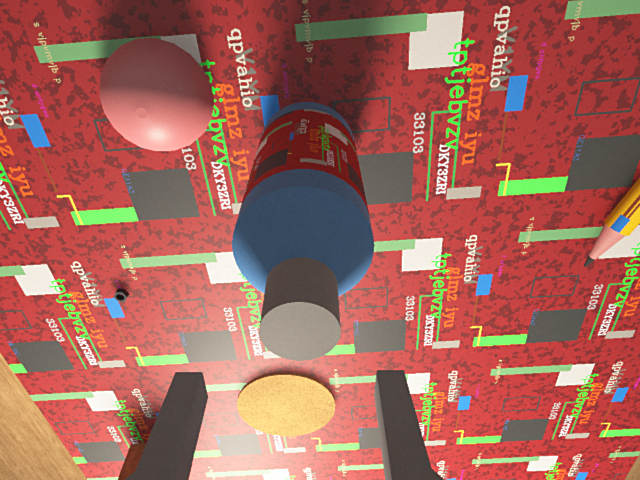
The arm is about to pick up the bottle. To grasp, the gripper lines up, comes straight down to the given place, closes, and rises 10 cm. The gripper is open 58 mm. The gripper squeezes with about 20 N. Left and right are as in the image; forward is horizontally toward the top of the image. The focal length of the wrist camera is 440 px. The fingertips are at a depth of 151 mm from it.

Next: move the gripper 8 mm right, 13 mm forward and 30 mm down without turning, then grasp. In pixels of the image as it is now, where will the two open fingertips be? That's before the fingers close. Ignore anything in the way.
(238, 298) and (390, 297)

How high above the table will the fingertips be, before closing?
146 mm

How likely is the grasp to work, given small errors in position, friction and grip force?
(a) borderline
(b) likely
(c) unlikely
b

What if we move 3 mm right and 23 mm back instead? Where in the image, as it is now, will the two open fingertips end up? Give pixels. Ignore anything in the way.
(222, 425) and (378, 424)

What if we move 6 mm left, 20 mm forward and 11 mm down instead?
(187, 320) and (359, 318)

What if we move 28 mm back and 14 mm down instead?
(223, 400) and (366, 399)

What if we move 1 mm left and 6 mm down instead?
(205, 371) and (369, 369)
